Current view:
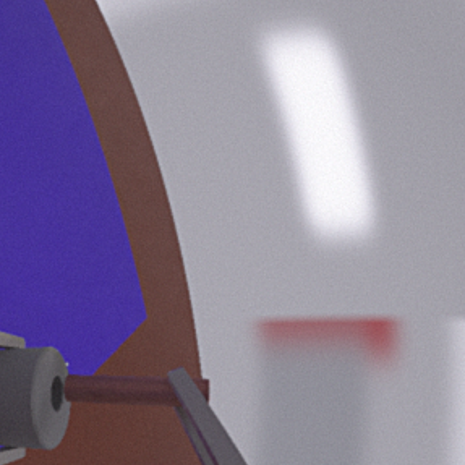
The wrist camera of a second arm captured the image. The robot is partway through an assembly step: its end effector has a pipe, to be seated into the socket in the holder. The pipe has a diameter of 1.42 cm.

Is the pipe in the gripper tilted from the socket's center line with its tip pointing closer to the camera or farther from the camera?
closer

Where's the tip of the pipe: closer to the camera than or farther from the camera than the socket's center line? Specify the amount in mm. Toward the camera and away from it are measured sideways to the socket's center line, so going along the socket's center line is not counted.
Unclear from this view: probably between 1.0 mm farther and 11.0 mm farther. A closer look or another angle would help.

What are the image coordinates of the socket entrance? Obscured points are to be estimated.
[57, 393]

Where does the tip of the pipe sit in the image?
[68, 388]

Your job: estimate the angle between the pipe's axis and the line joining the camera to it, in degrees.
74 degrees

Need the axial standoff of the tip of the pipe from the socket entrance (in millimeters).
4.3 mm

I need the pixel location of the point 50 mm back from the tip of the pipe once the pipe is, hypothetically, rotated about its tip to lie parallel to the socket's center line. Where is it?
[165, 388]

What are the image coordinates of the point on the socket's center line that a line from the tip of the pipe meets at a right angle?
[65, 393]

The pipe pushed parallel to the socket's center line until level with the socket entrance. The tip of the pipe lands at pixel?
[60, 388]
